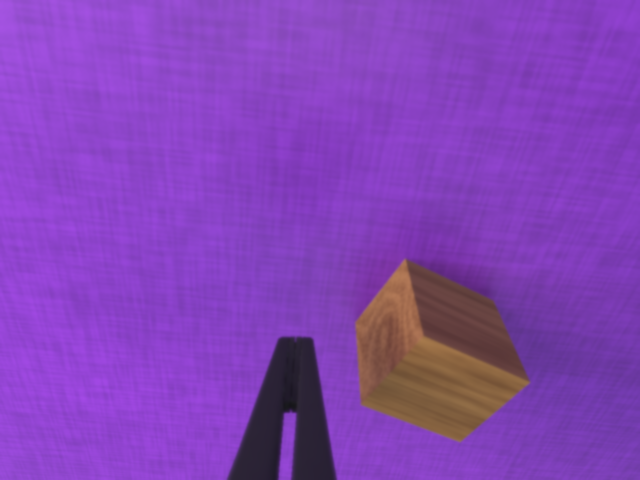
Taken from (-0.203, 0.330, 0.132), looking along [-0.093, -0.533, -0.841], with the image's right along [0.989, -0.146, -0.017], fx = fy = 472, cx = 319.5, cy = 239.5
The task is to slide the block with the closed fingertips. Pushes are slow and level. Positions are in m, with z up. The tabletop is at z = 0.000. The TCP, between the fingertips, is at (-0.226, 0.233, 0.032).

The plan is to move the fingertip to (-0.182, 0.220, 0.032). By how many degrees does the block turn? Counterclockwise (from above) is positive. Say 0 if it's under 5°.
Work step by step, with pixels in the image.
The push goes from (296, 341) to (450, 357).
In the image, it goes mostly right.
The center of mass is at (432, 348). Projected to the push's height, it's at (440, 380).
The push's line passes above the center of mass.
Pushing right, above the center of mass, turns it clockwise.
Answer: -31
